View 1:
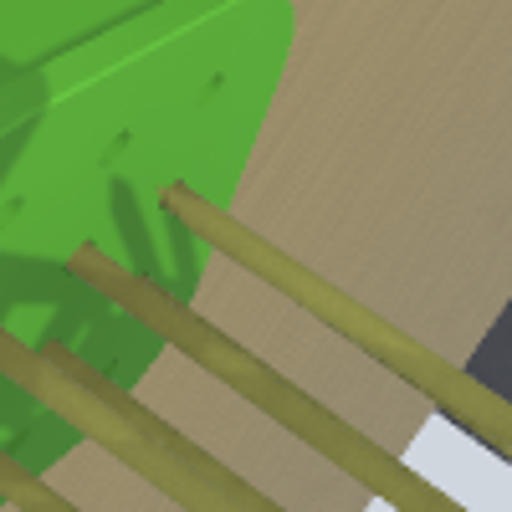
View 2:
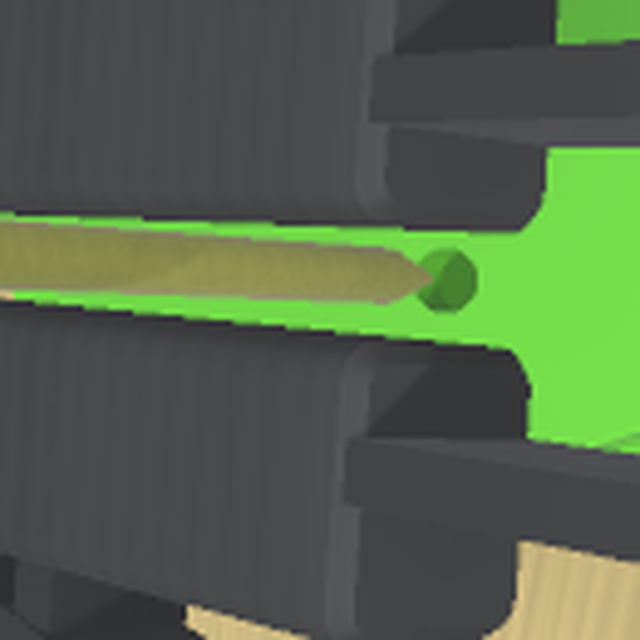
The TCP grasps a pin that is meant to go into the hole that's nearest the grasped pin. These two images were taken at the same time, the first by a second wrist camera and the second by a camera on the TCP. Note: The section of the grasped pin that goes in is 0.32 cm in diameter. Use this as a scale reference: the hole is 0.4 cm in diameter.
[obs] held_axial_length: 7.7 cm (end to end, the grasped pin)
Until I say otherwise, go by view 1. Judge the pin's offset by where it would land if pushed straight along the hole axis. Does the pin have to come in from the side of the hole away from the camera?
No

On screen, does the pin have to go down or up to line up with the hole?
Up

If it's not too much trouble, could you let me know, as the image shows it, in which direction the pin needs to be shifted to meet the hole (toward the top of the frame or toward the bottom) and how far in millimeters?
Toward the top of the frame, 0.6 mm

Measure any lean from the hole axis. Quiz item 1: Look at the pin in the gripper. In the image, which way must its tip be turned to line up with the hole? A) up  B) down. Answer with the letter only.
A

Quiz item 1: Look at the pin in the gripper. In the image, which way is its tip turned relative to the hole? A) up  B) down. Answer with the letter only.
B

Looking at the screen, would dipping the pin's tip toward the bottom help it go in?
No

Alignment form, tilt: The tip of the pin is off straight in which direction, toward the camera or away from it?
The tip is off straight by 5° toward the camera.

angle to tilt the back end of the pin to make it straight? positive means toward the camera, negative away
+5°
